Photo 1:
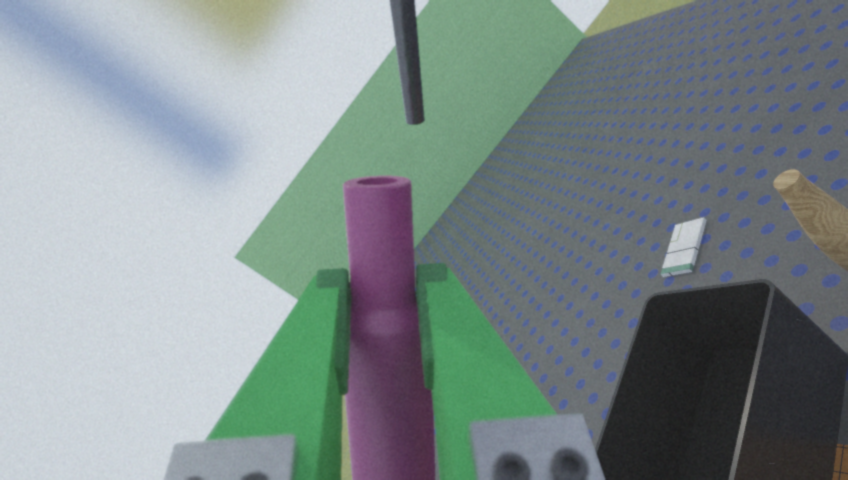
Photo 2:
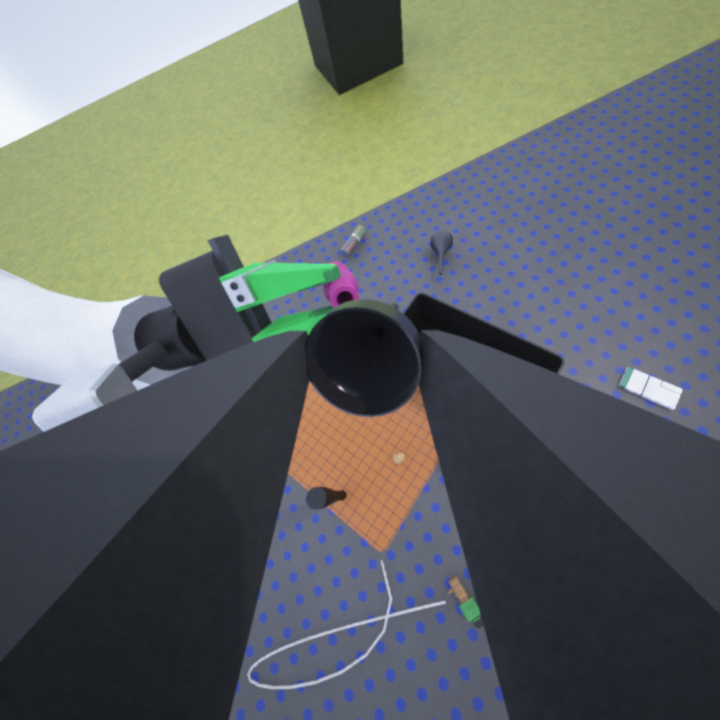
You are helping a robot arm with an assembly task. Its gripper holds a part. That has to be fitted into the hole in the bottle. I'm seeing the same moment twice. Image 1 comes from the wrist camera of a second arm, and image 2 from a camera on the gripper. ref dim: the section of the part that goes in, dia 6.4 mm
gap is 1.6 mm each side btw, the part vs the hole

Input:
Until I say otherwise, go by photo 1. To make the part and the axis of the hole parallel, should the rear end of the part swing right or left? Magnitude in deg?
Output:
Right, 5 degrees

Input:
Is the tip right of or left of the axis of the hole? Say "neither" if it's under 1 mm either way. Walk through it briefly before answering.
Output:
Tip at (415, 120), hole at (377, 181)
Gap along the axis ≈ 11.7 mm
Pushed straight in, it lands at (416, 164)
Its miss has a component of 40.1 px right
Scale that way ≈ 3.99 px/mm
Offset = 40.1 / 3.99 = 10.1 mm
Answer: Right

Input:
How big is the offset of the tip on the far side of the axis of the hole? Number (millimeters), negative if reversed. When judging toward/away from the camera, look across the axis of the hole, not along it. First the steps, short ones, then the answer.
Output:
Photo 1: tip at (415, 120), hole at (377, 181)
Photo 2: tip at (393, 307), hole at (345, 299)
Let g be the gap along the axis, d the offset away from photo 1's camera, and s the offset to the right in photo 1
s ≈ 10.1 mm
In photo 1 it looks 15.4 mm out along the axis: 0.98 g + 0.18 d - 0.01 s = 15.4
In photo 2 it looks 22.6 mm across the axis (right is positive): 1.0 d - 0.03 s = 22.6
Solving: g = 11.6 mm, d = 22.9 mm
Answer: +22.9

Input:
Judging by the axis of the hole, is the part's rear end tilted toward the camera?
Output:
Yes
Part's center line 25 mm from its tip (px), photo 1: (404, 22)
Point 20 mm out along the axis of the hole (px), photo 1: (372, 90)
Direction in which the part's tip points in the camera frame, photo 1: [0.09, 0.78, 0.62]
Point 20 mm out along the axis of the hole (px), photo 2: (348, 308)
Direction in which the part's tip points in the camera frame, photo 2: [0.25, -0.41, 0.88]
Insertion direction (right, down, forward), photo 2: [-0.12, -0.39, 0.91]
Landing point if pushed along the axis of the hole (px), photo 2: (389, 302)

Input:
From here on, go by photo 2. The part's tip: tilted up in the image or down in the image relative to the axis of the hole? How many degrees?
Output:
Up, 2 degrees
